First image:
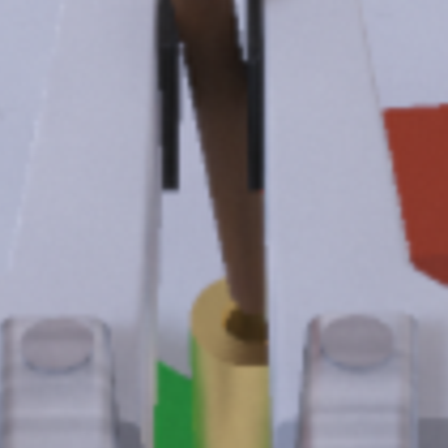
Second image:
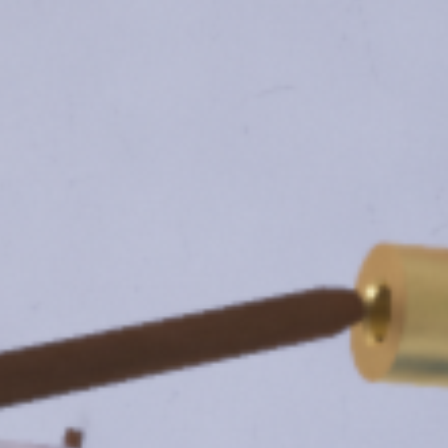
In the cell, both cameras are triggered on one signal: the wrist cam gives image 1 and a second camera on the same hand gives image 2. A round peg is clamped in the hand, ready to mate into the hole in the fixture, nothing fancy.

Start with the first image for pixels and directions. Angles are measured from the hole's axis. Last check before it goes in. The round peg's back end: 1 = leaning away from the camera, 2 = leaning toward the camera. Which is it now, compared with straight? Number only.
2

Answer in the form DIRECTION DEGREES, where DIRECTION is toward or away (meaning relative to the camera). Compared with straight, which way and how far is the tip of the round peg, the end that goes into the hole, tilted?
away 20

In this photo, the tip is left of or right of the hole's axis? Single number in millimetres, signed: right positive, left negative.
0

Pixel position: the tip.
(254, 298)

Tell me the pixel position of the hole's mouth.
(254, 318)

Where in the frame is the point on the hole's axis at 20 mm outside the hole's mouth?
(253, 173)

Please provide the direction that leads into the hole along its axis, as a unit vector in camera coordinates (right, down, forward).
[0.02, 0.76, 0.65]

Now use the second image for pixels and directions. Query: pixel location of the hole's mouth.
(376, 312)

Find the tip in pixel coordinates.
(353, 306)

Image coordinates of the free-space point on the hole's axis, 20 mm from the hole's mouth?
(172, 295)

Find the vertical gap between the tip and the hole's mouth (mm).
2

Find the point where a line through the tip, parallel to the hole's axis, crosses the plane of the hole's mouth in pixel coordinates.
(374, 308)

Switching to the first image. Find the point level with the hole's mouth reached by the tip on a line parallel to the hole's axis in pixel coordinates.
(254, 313)

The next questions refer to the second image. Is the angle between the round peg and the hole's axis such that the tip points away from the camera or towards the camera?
Away

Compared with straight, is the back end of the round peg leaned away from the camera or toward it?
Toward the camera
